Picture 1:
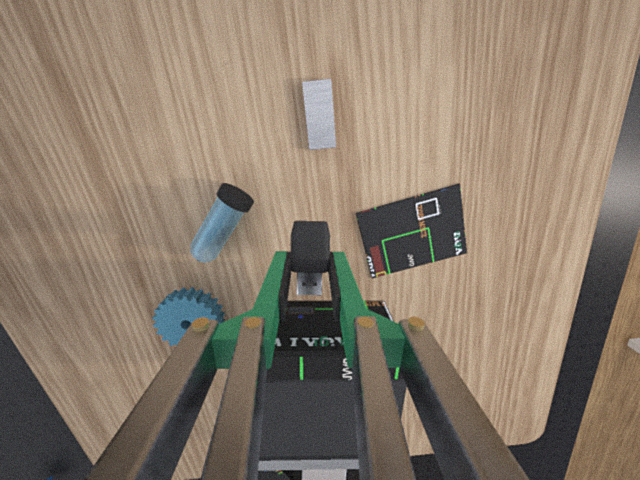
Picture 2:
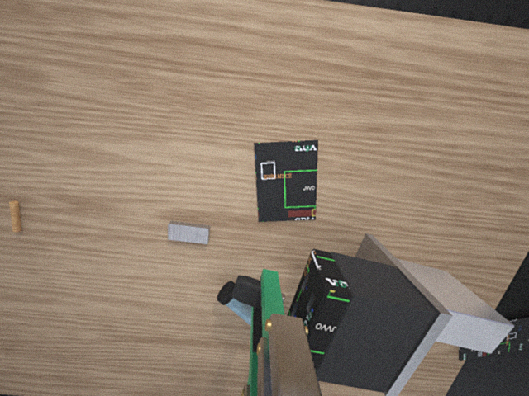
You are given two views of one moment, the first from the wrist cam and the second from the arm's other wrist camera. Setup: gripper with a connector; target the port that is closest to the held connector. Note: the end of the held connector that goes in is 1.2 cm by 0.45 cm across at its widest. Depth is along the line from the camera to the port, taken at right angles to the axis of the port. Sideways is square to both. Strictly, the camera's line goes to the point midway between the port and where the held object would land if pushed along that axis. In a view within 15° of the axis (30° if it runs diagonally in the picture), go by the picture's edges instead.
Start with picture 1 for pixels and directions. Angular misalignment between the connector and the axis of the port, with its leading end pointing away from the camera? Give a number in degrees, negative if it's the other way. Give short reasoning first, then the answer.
If it were straight, the connector would be seen about 58° from end-on
It's seen about 68° from end-on
Its rear end leans 68 - 58 = 10° further from the camera, so its leading end points nearer to the camera
So: -10

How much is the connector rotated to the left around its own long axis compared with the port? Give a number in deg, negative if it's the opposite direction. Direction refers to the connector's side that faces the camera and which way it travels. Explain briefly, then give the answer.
Across its leading end, its midline runs from (297, 293) to (321, 293)
Matched to the port, that would run from (297, 293) to (321, 293)
So it's rolled about 0°
So: 0
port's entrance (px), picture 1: (300, 310)
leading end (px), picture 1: (309, 293)
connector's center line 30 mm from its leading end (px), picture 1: (310, 233)
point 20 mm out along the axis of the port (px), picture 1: (300, 275)
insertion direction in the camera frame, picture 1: [-0.01, 0.94, 0.34]
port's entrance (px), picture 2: (294, 310)
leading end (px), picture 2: (282, 302)
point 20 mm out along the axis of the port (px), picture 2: (266, 304)
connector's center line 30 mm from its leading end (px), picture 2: (242, 288)
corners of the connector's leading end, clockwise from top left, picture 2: (285, 294), (284, 298), (279, 311), (280, 307)
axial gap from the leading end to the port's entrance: 9.8 mm
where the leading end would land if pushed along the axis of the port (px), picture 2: (295, 305)
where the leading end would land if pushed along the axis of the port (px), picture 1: (309, 310)

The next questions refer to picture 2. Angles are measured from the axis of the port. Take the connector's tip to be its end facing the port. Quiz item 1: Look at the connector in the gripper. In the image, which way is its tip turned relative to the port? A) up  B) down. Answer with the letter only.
B

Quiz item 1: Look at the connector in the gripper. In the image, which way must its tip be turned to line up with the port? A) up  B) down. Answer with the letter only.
A

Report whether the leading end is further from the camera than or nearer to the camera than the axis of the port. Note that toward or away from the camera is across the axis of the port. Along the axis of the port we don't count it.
nearer

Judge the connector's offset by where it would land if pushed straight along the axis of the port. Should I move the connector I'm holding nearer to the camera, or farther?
I should move it farther.
